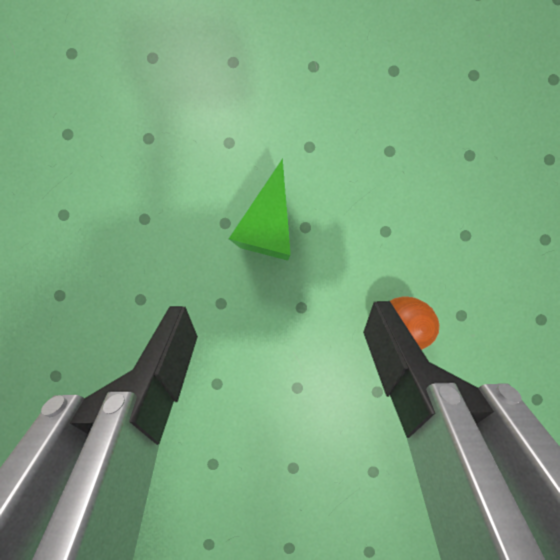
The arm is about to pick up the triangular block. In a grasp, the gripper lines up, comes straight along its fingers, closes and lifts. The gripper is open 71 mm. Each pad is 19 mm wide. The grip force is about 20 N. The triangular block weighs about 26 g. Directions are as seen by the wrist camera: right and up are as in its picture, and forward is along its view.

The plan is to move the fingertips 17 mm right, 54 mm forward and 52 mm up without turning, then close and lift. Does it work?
No

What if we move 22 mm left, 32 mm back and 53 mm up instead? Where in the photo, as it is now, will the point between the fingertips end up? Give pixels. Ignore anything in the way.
(196, 141)

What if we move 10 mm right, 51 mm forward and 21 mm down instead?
(295, 339)

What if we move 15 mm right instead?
(316, 319)

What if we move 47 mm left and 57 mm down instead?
(163, 460)

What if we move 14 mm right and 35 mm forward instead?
(305, 308)

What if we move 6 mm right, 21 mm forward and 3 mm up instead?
(292, 306)

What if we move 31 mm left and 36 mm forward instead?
(224, 308)
